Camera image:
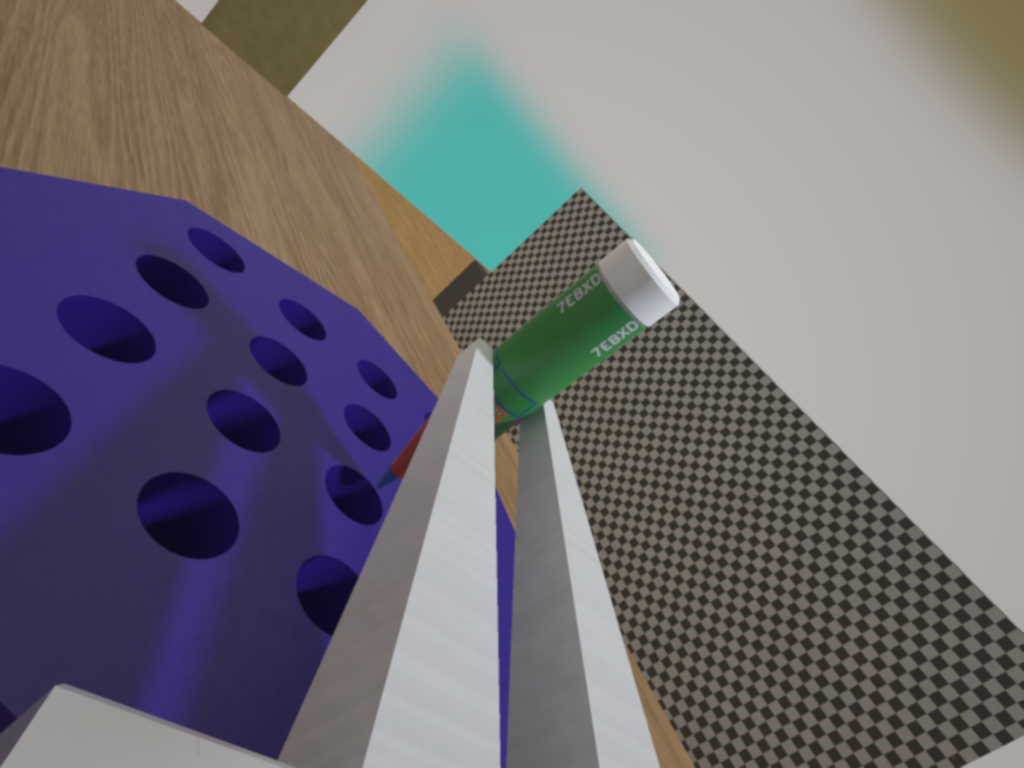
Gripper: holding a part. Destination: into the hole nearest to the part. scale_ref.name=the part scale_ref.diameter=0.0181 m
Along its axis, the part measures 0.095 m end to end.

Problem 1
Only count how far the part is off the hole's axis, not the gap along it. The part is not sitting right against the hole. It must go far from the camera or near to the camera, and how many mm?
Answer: Near to the camera, by 7.8 mm.
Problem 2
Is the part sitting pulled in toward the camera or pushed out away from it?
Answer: Pushed out away from the camera, 7.8 mm.
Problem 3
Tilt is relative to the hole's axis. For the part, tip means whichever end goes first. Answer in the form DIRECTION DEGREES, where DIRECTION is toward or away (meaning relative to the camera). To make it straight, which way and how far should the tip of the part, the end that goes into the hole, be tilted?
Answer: toward 9
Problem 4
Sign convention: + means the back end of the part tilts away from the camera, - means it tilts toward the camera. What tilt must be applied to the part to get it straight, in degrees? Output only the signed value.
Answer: +9
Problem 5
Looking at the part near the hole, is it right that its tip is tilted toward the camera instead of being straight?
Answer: No
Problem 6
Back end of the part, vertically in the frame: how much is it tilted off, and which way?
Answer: 2°, down
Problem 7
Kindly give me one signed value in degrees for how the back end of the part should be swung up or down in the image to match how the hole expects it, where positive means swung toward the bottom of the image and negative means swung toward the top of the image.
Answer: -2°
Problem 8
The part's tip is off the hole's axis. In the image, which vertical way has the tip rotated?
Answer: Up
